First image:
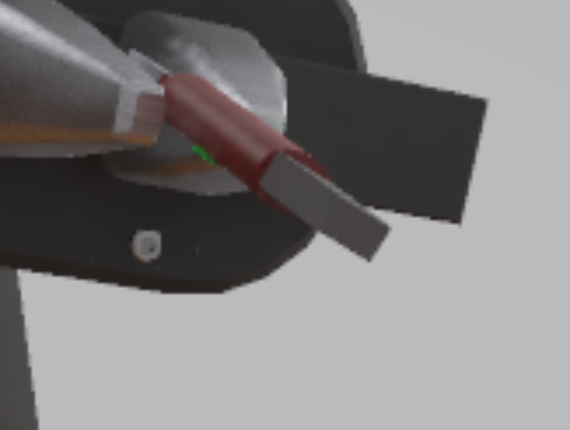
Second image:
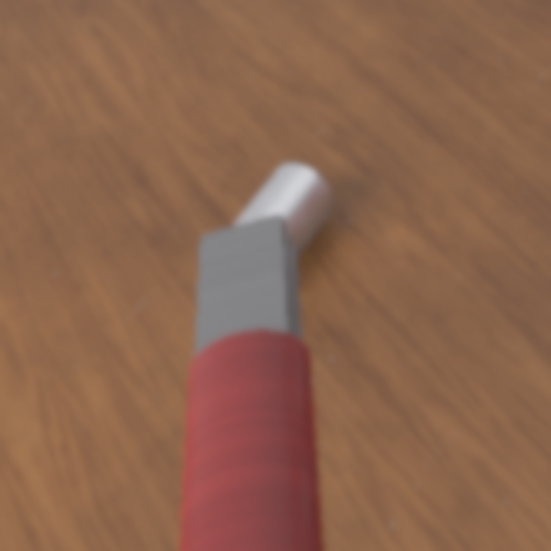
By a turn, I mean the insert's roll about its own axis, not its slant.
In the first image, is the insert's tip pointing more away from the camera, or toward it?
Toward
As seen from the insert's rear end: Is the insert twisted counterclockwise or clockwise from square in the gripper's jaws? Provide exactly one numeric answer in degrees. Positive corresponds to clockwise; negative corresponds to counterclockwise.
-18.7
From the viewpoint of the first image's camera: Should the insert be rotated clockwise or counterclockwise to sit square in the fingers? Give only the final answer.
Counterclockwise
